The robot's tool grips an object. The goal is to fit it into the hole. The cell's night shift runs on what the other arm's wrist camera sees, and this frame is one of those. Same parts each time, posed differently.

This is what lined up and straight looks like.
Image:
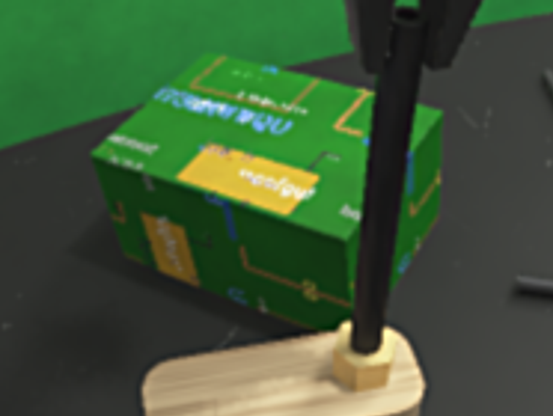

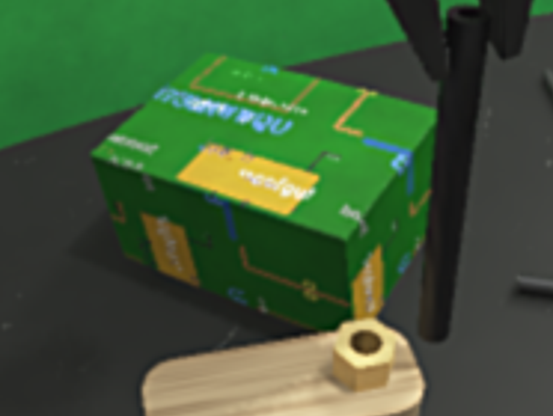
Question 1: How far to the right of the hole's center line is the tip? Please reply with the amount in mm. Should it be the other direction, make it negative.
17.4
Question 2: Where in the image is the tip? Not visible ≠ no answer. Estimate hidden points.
(433, 330)
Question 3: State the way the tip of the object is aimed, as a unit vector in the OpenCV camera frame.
[-0.10, 0.68, 0.73]

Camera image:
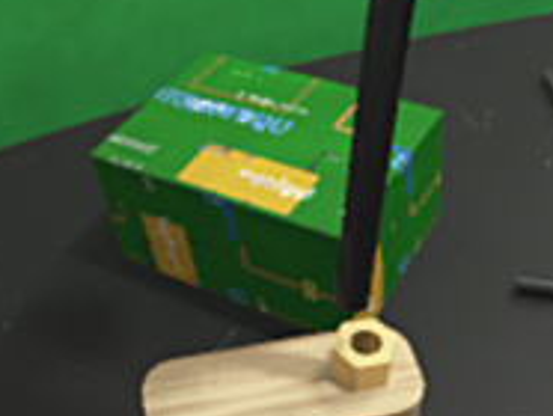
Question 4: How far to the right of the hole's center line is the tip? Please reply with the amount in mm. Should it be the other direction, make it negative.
-4.5
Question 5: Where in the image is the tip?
(352, 300)
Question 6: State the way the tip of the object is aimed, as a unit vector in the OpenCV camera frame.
[-0.18, 0.73, 0.66]

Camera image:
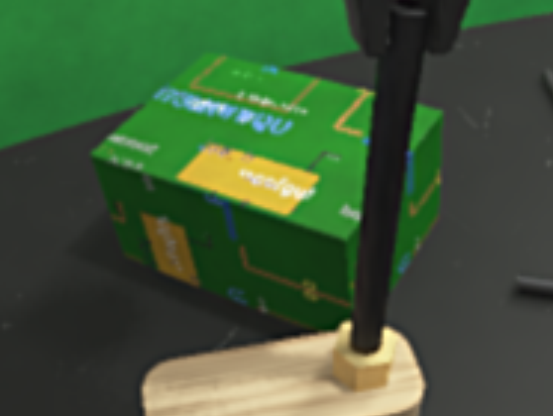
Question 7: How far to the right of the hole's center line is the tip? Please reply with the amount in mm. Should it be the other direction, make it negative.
0.0
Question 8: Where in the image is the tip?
(366, 336)
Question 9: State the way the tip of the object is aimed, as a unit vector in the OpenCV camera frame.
[-0.16, 0.69, 0.71]

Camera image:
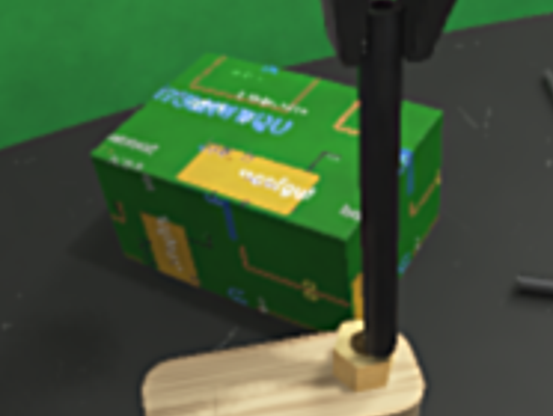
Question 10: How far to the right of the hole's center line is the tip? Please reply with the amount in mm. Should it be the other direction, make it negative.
4.0
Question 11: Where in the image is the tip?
(380, 345)
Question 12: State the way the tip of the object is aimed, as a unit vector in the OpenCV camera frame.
[-0.07, 0.71, 0.70]

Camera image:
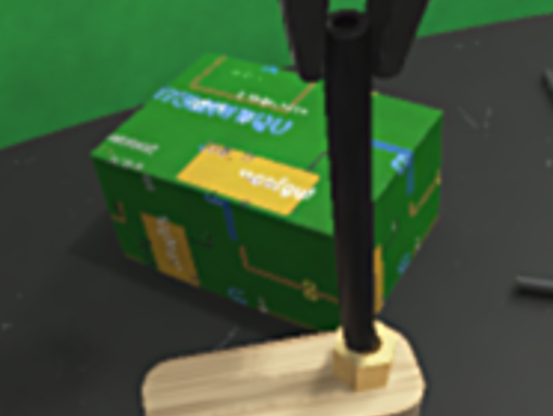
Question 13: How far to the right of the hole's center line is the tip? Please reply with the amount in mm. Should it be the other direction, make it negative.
-1.6
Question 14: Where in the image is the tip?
(359, 338)
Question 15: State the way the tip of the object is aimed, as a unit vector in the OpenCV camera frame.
[-0.07, 0.61, 0.79]

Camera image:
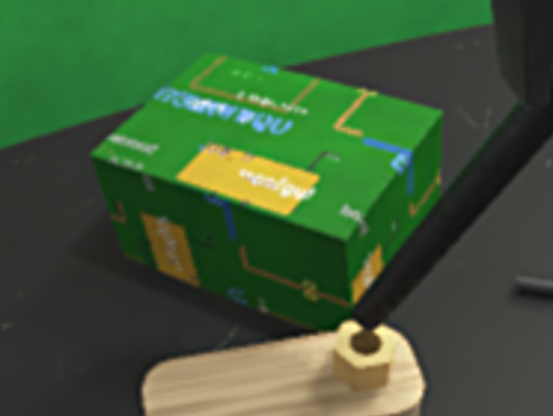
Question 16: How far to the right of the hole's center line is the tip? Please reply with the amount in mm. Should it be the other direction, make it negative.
-0.3
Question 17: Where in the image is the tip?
(367, 315)
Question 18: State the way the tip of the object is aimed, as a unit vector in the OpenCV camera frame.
[-0.47, 0.48, 0.74]

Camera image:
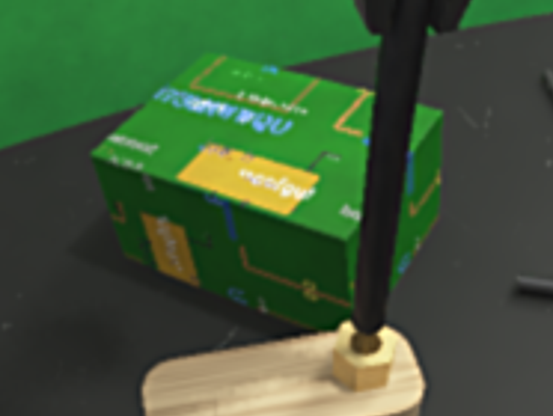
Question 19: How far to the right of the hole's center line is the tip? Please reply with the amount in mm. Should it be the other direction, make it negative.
0.0
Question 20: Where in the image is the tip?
(368, 322)
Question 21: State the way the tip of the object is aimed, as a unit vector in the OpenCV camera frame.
[-0.16, 0.69, 0.71]
